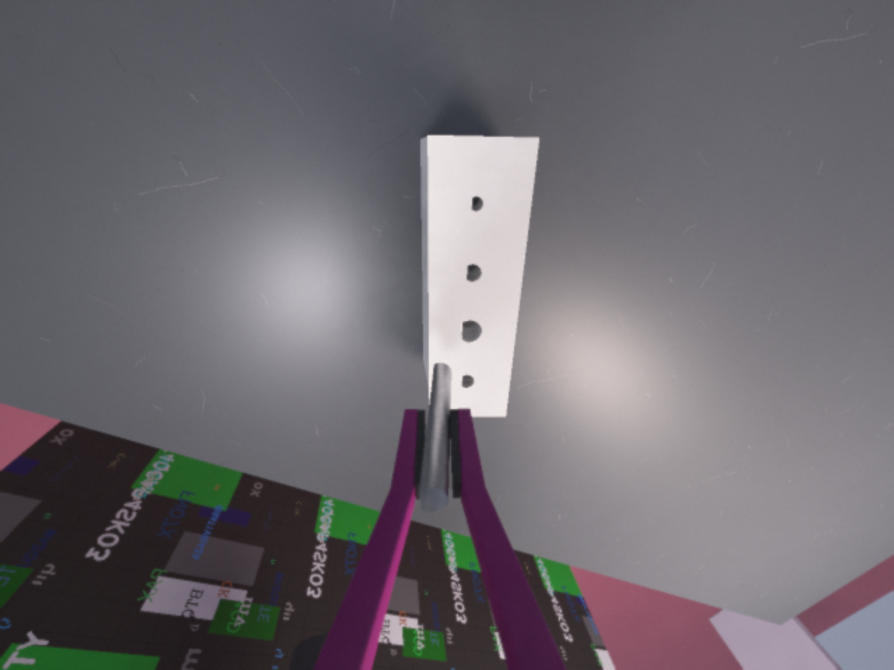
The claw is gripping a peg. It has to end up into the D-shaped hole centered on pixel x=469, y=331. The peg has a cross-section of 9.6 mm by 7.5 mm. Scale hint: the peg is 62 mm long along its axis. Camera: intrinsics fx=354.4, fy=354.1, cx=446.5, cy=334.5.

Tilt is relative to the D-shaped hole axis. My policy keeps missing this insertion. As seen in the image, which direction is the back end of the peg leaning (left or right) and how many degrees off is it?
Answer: Left, 3 degrees
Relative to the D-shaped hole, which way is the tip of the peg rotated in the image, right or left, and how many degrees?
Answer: Right, 3 degrees
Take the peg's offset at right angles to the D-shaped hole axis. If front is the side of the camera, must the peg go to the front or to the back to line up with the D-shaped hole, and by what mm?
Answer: To the front, 9.4 mm.
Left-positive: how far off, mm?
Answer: 14.3 mm
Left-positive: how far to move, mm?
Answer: -14.3 mm
